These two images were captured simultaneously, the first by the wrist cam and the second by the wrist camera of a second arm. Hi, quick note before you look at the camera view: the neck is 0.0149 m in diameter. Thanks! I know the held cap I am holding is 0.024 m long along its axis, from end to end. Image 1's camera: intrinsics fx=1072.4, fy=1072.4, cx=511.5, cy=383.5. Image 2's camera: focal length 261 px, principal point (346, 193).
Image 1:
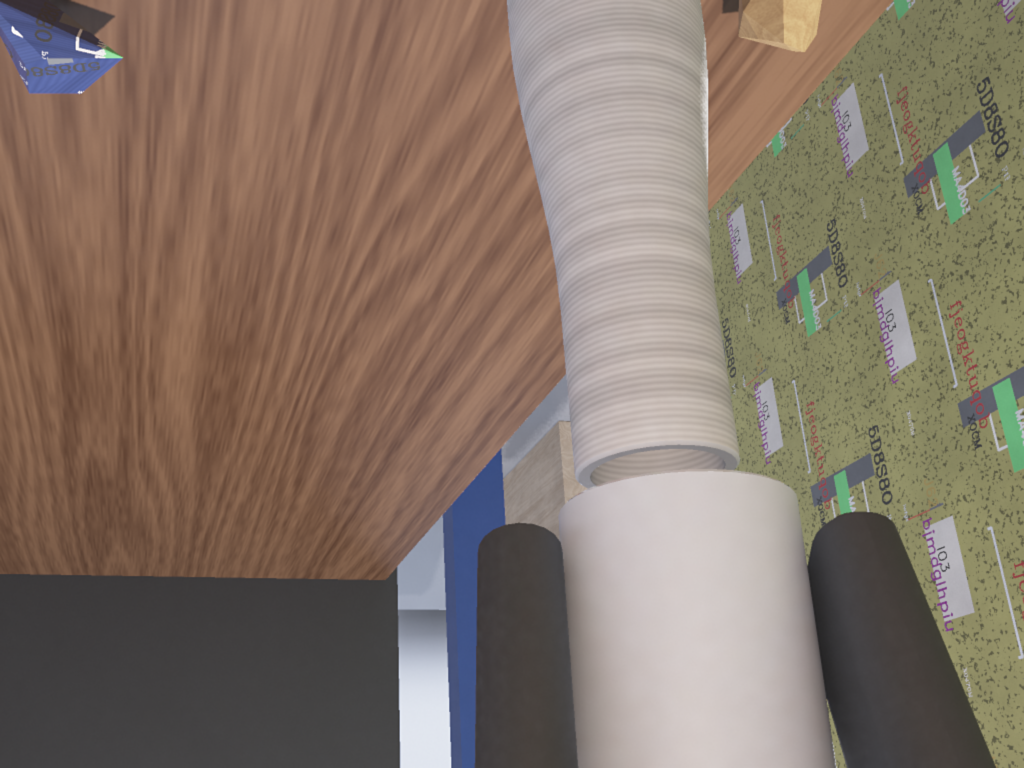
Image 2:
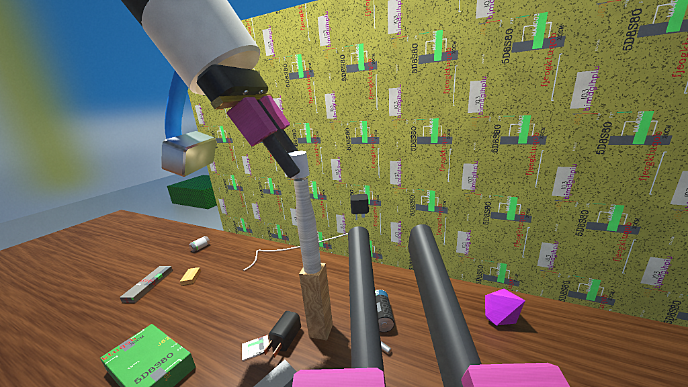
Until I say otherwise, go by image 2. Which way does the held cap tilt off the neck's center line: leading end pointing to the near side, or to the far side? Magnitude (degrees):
1.3° to the far side
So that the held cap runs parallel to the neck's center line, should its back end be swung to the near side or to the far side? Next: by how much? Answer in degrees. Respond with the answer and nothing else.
1.3° to the far side
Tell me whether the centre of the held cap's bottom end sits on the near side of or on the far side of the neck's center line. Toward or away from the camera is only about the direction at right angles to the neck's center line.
far side
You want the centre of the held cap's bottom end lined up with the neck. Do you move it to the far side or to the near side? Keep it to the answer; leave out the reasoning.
near side
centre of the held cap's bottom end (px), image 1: (676, 508)
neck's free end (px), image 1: (657, 472)
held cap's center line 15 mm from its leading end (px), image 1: (692, 682)
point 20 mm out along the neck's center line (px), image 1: (684, 701)
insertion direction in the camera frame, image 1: [-0.06, -0.92, 0.40]
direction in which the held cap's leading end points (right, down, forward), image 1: [-0.03, -0.91, 0.41]
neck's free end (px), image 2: (300, 179)
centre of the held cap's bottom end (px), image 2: (299, 175)
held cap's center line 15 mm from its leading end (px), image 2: (297, 161)
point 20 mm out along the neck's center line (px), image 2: (298, 160)
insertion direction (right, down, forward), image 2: [0.07, 0.94, 0.34]
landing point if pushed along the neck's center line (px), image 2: (300, 178)
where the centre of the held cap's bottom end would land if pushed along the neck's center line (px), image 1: (671, 469)
